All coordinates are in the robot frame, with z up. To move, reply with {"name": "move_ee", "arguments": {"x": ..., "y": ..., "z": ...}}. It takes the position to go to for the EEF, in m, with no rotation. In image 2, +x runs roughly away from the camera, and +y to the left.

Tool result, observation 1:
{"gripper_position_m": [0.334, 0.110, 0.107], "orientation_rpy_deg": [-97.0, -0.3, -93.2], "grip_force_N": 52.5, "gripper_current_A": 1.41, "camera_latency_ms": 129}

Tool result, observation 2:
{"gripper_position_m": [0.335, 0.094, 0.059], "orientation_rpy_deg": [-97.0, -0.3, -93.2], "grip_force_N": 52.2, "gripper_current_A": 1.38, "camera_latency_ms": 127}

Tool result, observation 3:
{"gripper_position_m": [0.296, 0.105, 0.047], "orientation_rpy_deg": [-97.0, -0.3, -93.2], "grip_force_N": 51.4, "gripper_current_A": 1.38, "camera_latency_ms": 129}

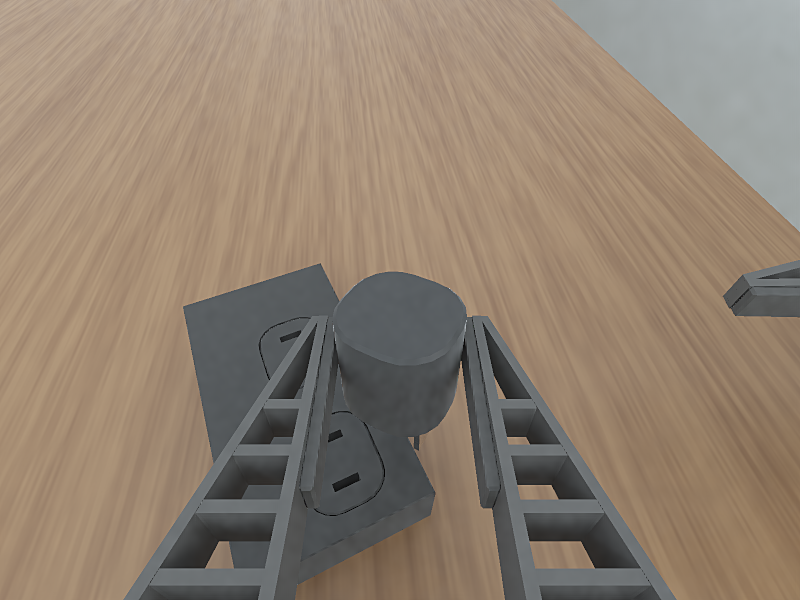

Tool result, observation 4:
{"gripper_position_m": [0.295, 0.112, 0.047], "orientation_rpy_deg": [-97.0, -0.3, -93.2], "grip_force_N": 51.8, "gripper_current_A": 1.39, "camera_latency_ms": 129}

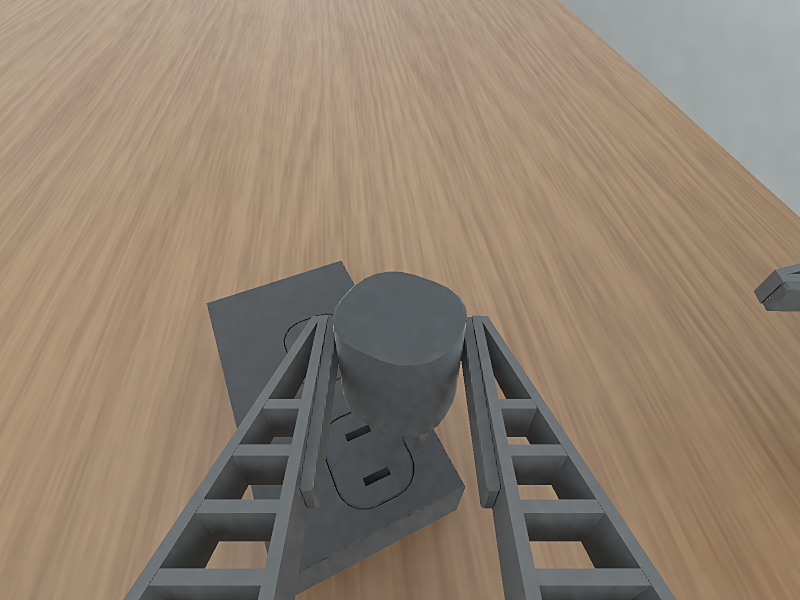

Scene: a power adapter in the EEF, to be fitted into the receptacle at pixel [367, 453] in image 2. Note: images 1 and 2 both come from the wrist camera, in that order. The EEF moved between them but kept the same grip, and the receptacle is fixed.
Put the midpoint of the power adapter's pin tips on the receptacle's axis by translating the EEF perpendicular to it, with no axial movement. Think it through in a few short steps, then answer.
Now at [0.295, 0.112, 0.047]
Move by [-0.004, 0.009, 0.000]
x: 0.295 - 0.004 = 0.291
y: 0.112 + 0.009 = 0.121
z: 0.047 + 0.000 = 0.047
Answer: {"name": "move_ee", "arguments": {"x": 0.291, "y": 0.121, "z": 0.047}}
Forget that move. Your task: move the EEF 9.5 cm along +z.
{"name": "move_ee", "arguments": {"x": 0.295, "y": 0.112, "z": 0.142}}
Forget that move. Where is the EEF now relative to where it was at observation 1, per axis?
[-0.039, 0.002, -0.060]
